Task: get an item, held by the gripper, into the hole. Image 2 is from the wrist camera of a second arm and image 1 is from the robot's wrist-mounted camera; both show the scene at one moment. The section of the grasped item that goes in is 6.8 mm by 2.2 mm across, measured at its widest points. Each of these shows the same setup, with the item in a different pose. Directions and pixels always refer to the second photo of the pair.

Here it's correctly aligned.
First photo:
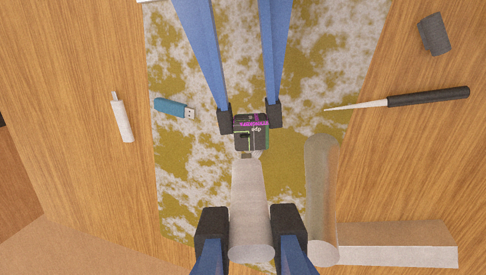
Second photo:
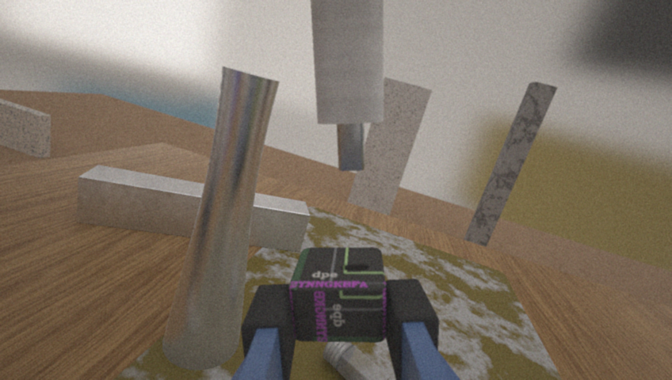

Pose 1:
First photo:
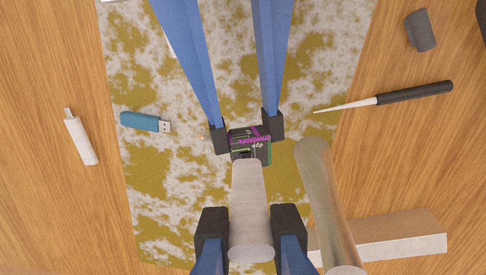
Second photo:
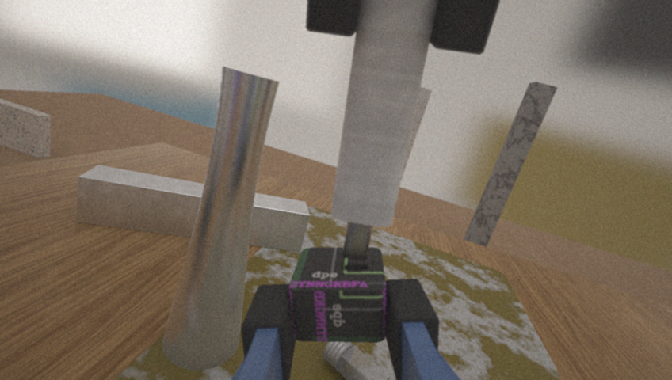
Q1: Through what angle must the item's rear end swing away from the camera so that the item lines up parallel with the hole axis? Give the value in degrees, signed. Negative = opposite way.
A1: 2
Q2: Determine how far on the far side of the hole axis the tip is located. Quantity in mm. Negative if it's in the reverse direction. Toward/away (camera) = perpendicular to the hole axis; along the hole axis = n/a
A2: -1.3
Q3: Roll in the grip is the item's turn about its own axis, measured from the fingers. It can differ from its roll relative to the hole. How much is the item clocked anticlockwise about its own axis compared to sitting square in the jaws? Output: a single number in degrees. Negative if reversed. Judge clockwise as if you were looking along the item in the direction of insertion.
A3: 0
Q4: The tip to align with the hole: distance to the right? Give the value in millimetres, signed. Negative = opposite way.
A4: 0.0
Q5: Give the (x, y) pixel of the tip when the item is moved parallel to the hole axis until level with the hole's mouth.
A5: [354, 269]

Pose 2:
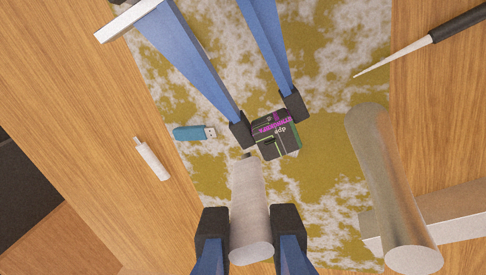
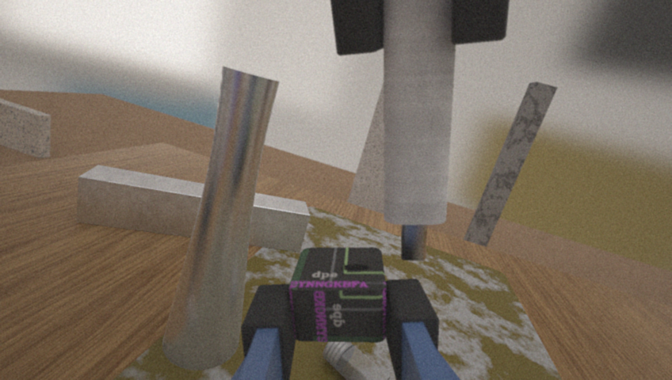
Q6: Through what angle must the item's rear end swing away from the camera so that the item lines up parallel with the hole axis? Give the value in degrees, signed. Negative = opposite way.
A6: 0
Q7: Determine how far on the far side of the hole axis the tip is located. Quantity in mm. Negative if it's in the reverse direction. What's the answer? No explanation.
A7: 2.4
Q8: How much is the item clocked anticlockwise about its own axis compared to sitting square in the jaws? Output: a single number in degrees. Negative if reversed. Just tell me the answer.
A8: 19
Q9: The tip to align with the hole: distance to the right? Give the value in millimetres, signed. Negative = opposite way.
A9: -16.0
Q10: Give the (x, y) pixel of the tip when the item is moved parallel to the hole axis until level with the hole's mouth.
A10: [413, 264]
